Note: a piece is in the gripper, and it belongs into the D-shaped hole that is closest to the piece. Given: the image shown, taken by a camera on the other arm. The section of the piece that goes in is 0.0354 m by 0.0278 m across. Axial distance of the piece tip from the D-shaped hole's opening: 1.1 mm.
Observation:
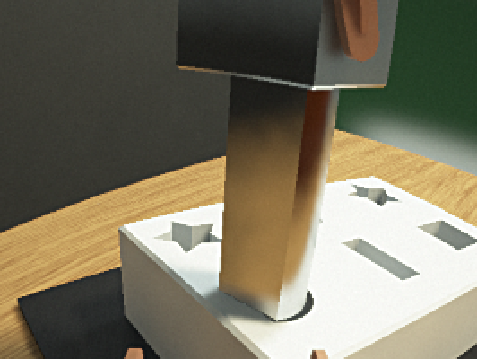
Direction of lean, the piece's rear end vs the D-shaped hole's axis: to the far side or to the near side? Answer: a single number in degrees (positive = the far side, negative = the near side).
0
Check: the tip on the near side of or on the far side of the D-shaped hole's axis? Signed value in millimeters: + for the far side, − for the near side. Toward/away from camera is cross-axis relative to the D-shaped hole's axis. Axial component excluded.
-3.2
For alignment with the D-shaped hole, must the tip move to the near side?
no
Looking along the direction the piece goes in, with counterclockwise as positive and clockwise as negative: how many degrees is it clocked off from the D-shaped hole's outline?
15°
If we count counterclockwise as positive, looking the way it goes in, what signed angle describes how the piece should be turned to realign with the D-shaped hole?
-15°
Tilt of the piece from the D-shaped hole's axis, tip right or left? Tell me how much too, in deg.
0°
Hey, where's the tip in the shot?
(261, 296)
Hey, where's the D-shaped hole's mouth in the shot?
(270, 295)
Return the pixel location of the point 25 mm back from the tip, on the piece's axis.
(268, 241)
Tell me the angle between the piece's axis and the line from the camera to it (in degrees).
57°
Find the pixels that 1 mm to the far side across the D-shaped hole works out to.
1.3
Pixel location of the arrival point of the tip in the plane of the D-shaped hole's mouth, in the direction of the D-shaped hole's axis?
(261, 298)
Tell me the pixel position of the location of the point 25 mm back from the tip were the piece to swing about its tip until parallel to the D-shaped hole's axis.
(268, 241)
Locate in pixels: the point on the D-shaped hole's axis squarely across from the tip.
(270, 293)
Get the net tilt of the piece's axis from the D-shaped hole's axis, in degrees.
0°
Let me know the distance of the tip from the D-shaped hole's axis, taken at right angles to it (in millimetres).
4.7 mm
